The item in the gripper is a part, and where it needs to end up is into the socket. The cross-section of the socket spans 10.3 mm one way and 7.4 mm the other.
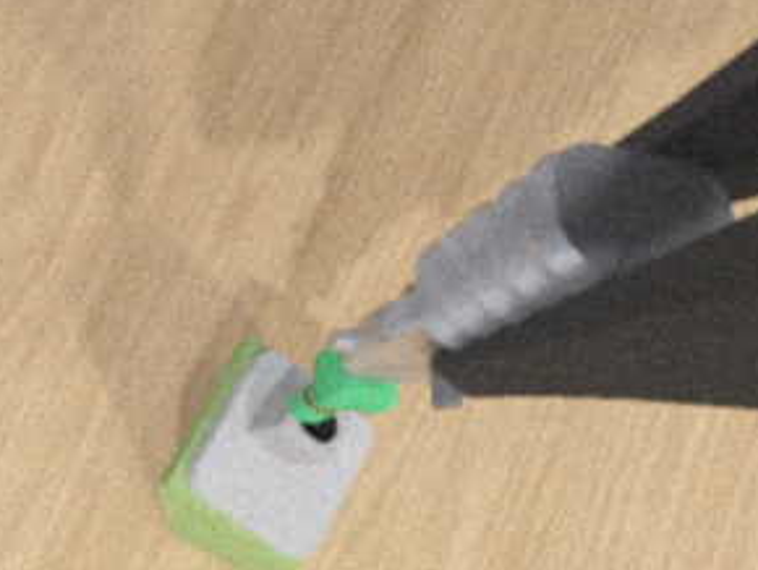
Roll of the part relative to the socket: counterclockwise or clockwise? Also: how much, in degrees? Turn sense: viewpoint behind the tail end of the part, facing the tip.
26° counterclockwise
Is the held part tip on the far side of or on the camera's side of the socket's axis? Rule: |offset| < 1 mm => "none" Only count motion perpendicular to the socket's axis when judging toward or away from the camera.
Camera's side
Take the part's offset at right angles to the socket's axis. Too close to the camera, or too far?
Too close.
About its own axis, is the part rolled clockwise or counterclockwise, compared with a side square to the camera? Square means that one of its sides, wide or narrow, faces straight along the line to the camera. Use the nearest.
Clockwise
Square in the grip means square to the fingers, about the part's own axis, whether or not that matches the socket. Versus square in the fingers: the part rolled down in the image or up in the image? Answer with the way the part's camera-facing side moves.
Down
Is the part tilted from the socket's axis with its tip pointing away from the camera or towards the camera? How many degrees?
5° away
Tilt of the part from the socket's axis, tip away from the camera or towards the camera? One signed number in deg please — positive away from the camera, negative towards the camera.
5
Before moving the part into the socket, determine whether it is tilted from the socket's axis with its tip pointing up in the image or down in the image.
Down
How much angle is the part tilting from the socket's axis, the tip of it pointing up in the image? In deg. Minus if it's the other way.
-12
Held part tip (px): (305, 408)
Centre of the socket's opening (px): (319, 422)
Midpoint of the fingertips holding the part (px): (484, 303)
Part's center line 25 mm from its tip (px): (385, 363)
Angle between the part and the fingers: 11°
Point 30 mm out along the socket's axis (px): (441, 406)
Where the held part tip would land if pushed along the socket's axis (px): (302, 409)
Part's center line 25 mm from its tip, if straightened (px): (401, 392)
